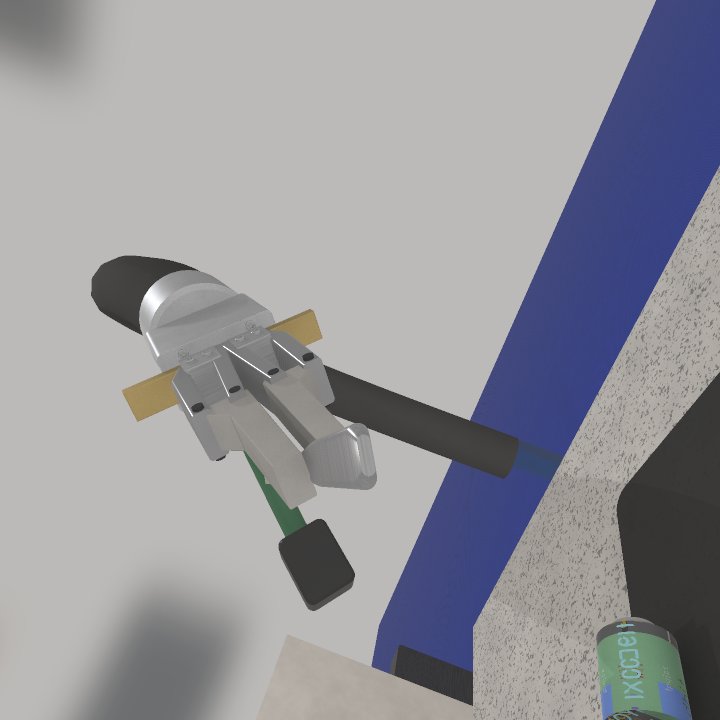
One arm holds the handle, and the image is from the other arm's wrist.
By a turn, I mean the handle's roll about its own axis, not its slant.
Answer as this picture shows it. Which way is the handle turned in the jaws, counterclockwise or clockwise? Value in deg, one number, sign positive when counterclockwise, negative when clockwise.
-17
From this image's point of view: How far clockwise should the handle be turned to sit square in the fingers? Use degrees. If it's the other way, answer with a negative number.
-17
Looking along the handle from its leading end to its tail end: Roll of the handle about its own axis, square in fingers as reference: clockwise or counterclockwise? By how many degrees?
17° clockwise
